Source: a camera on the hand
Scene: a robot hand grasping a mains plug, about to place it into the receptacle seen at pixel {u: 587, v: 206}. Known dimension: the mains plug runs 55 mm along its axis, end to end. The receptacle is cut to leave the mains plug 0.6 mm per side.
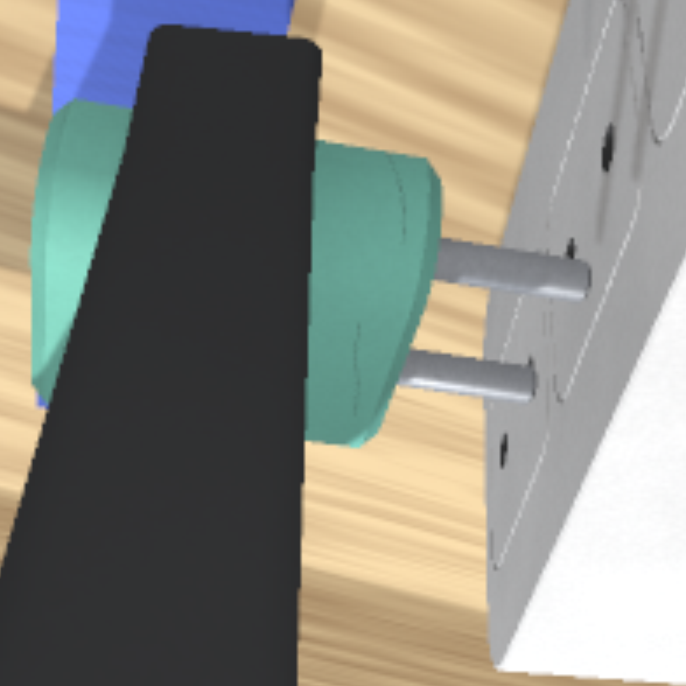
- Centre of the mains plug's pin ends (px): (558, 337)
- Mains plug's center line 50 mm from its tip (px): (89, 264)
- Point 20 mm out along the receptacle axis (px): (415, 190)
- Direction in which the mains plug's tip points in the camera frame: [0.98, 0.15, 0.13]
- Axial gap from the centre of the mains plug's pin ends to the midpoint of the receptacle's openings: 4.1 mm
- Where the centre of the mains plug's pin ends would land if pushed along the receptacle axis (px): (596, 340)
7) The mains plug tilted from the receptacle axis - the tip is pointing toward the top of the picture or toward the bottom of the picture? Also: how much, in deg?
Down, 4 deg
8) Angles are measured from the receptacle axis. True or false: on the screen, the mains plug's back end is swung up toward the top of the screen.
True
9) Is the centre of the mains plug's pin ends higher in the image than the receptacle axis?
No
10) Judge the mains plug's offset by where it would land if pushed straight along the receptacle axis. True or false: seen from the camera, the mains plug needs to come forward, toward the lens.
False
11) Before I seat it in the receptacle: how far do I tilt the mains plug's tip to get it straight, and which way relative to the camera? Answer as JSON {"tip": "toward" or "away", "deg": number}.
{"tip": "toward", "deg": 4}
